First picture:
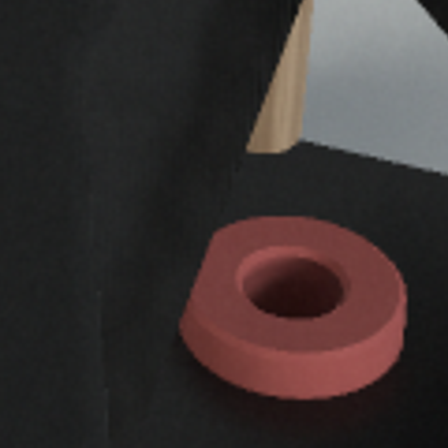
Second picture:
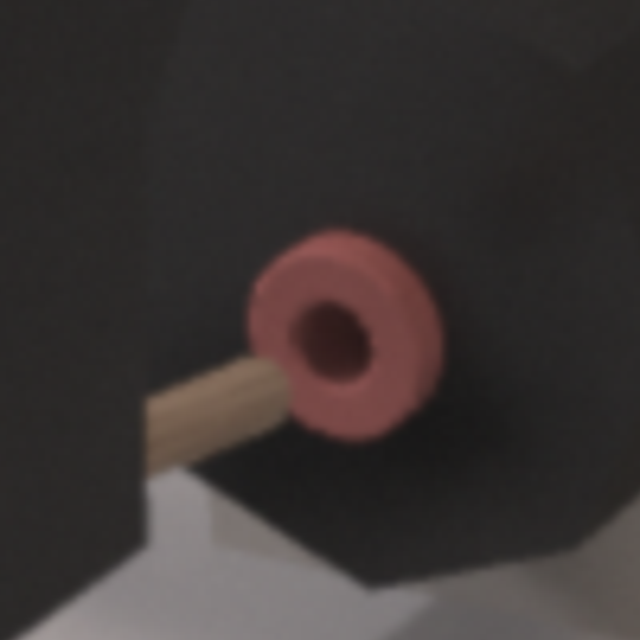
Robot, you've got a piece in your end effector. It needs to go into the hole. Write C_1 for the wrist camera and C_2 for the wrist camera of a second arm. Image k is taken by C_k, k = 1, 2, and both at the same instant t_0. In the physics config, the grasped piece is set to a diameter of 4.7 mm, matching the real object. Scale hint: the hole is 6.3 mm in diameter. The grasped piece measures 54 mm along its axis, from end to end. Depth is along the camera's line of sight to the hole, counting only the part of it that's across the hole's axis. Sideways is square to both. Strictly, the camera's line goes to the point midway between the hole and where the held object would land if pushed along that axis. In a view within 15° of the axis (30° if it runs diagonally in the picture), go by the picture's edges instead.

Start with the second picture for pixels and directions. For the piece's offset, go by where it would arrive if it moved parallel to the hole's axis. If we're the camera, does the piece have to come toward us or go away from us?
away from us
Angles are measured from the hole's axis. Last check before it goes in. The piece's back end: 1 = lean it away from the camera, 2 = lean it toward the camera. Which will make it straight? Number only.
1
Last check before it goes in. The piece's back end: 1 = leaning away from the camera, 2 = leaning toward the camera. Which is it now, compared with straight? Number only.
2
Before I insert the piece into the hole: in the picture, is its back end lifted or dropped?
Lifted
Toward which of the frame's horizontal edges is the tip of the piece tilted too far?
Toward the bottom edge
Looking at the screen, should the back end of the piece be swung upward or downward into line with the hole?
downward
